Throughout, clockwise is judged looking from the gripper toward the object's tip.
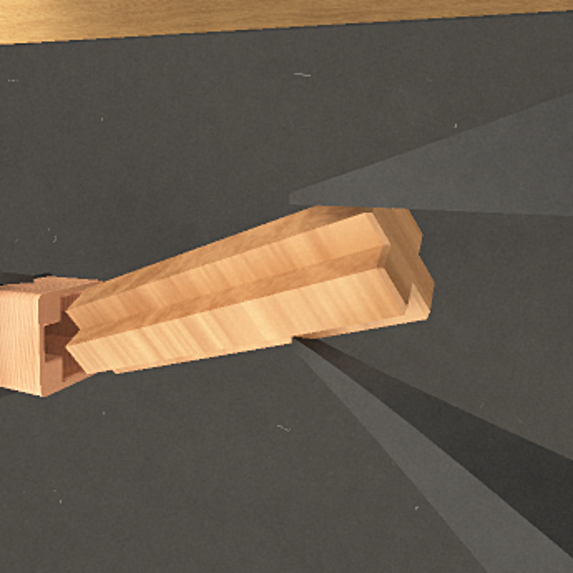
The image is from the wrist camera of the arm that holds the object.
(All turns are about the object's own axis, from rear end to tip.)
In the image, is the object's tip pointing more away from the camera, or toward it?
Away

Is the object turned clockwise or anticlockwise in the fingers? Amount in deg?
Anticlockwise, 31 deg
